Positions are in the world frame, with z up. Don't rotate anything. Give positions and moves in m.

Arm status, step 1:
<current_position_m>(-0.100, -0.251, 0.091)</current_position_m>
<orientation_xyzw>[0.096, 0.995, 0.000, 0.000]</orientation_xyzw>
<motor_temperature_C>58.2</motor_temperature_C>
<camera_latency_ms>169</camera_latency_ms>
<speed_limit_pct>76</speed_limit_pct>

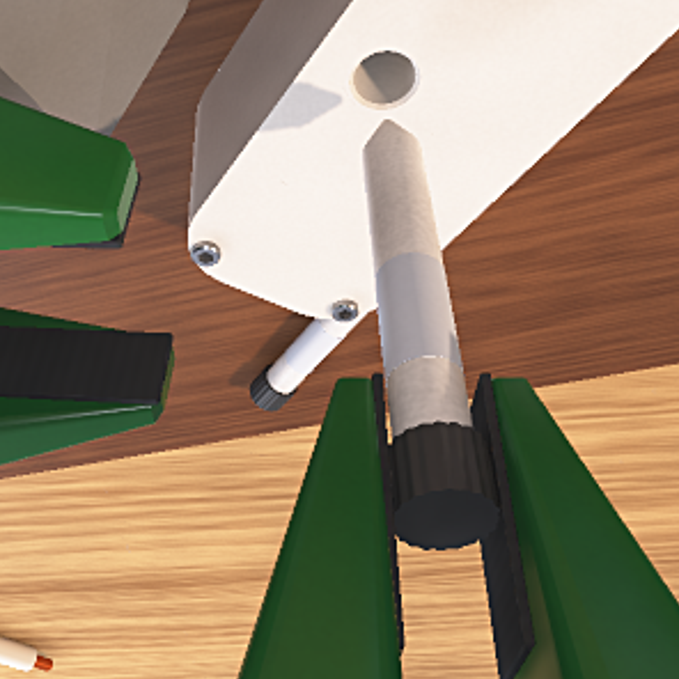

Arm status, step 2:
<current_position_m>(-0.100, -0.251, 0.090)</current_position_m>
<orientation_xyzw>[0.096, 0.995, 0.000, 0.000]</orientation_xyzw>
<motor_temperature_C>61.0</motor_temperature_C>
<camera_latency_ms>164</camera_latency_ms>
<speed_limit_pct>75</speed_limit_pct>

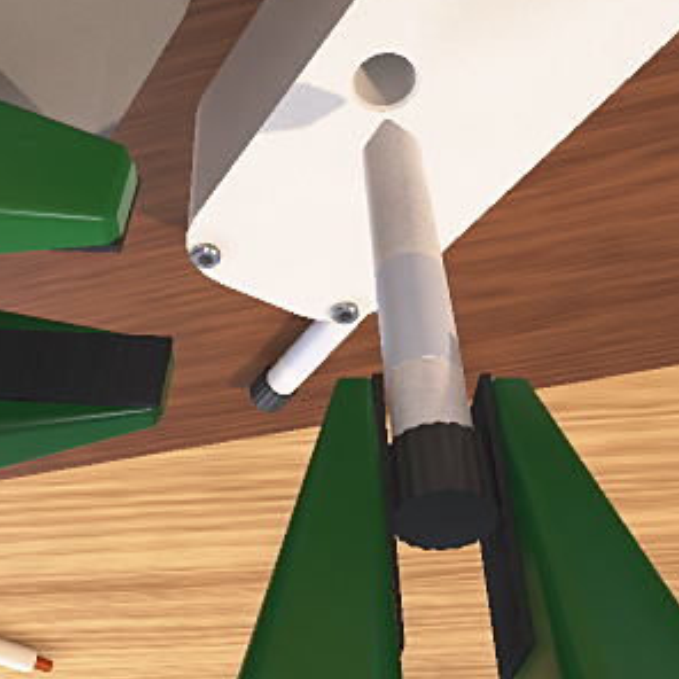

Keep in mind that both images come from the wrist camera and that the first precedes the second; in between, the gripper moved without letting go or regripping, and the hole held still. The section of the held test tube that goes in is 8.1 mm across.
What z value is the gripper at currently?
0.090
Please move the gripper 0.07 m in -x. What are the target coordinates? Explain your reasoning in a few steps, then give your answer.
Now at (-0.100, -0.251, 0.090)
Move by (-0.070, 0.000, 0.000)
x: -0.100 - 0.070 = -0.170
y: -0.251 + 0.000 = -0.251
z: 0.090 + 0.000 = 0.090
=> (-0.170, -0.251, 0.090)
